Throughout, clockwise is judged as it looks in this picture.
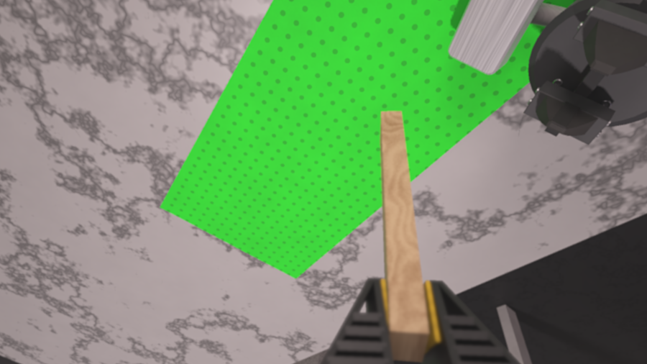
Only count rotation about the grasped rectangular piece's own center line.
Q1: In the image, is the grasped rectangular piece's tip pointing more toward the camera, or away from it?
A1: Away
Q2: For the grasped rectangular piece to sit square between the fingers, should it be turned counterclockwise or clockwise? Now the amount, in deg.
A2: Clockwise, 7°
